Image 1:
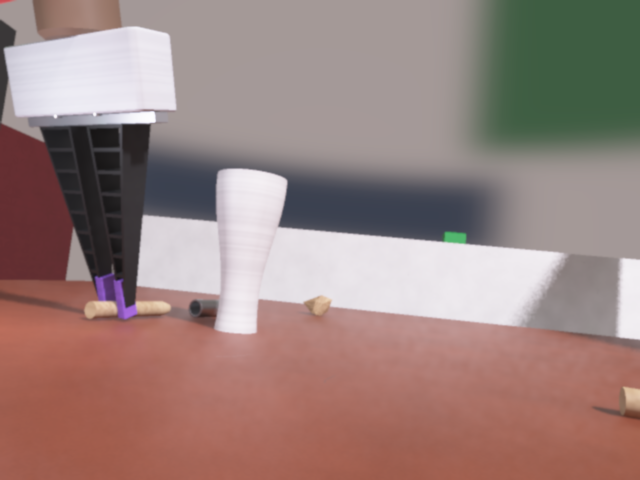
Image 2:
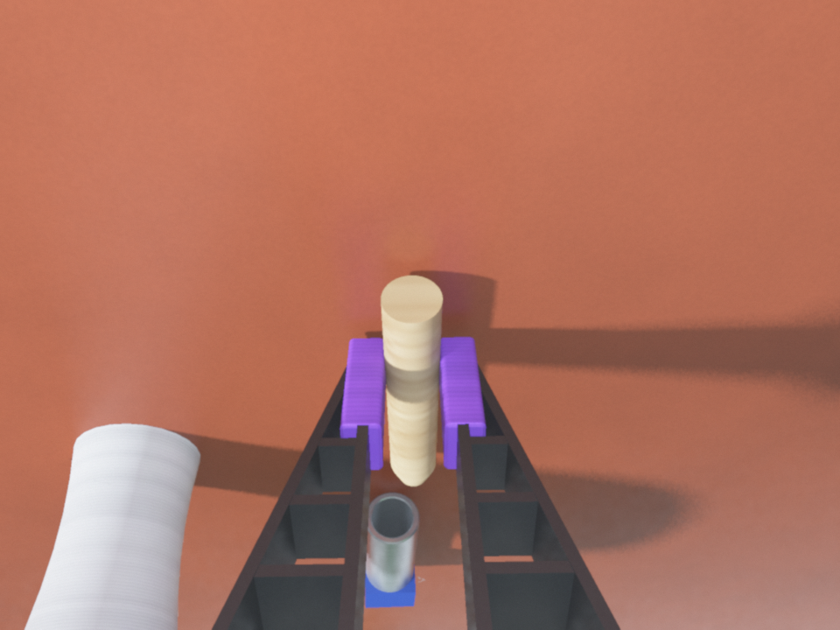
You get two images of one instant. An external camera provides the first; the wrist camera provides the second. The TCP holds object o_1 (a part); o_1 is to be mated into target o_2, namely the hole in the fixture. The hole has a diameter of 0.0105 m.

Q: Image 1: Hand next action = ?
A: Tilt the part's tail end 3° to the far side, pivoting on its tip. Move the part 4.4 mm to the near side. Then slide it straight in.
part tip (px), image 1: (167, 308)
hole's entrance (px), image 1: (195, 308)
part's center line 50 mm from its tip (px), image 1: (108, 309)
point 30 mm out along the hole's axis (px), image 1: (164, 308)
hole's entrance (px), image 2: (392, 517)
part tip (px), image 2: (413, 472)
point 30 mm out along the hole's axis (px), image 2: (395, 462)
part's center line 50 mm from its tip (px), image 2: (412, 345)
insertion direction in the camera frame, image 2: [-0.05, 0.61, 0.79]
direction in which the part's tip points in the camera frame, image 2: [0.00, 0.61, 0.79]
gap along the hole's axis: 23.8 mm
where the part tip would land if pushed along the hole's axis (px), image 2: (409, 515)
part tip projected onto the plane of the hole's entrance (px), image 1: (190, 308)
